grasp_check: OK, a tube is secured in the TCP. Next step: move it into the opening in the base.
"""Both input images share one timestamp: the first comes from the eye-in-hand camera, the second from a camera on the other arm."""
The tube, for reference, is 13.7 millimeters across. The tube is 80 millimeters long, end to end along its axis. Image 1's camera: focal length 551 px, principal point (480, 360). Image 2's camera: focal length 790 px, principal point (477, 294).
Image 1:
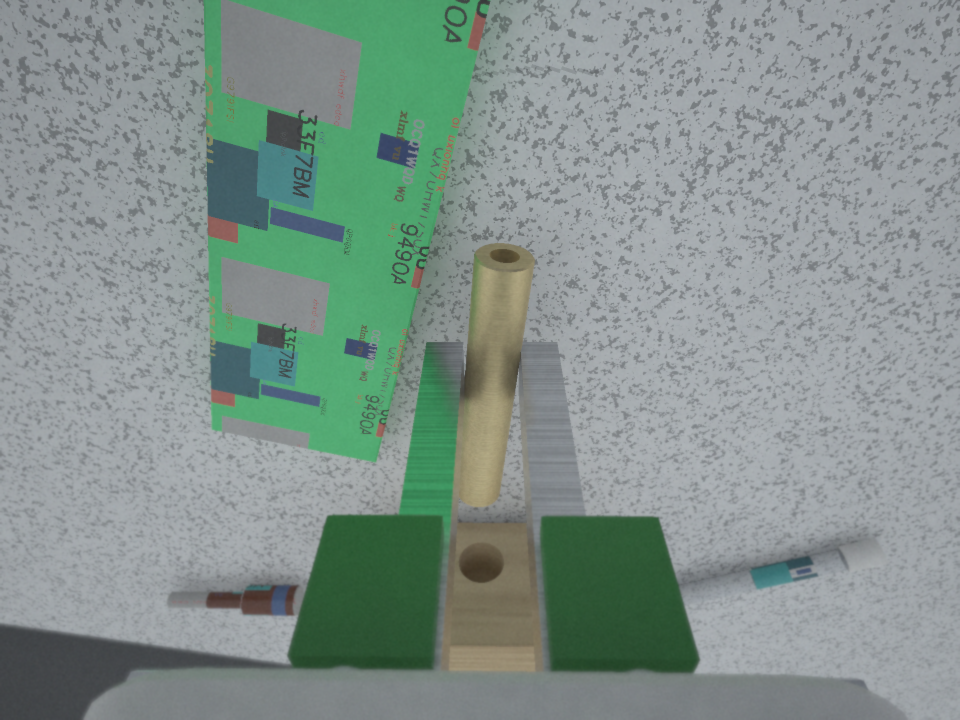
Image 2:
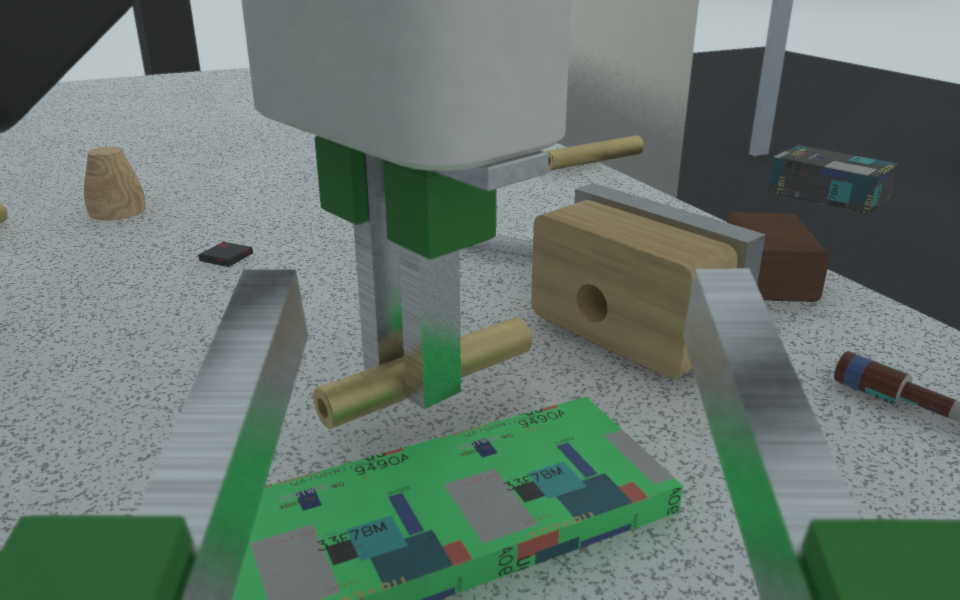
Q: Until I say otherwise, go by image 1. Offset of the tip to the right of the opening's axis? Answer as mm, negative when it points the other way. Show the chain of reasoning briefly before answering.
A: Tip at (478, 489), opening at (481, 562)
Gap along the axis ≈ 40.8 mm
Pushed straight in, it lands at (480, 564)
Its miss has a component of 1.4 px to the left
Scale that way ≈ 2.8 px/mm
Offset = 1.4 / 2.8 = 0.5 mm
=> -0.5
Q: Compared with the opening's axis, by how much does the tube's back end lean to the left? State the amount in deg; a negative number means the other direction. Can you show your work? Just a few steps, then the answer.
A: Tip at (478, 489)
50 mm back along its center line: (492, 362)
If it were straight, that would be at (475, 361)
The difference has a component of 17.3 px to the right
At about 3.89 px/mm, that's 17.3 / 3.89 = 4.4 mm
Its back end leans asin(4.4 / 50) = 5° that way, so its tip points to the left
=> -5
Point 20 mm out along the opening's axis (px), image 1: (480, 527)
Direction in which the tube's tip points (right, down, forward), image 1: [-0.08, 0.79, 0.61]
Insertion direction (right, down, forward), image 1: [0.01, 0.80, 0.60]
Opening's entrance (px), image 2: (591, 303)
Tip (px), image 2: (520, 334)
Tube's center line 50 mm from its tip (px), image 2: (404, 378)
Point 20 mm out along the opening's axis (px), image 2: (557, 319)
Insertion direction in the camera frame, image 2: [0.74, -0.29, 0.60]
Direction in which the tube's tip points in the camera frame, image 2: [0.80, -0.26, 0.54]
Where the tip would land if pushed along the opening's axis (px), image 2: (592, 301)
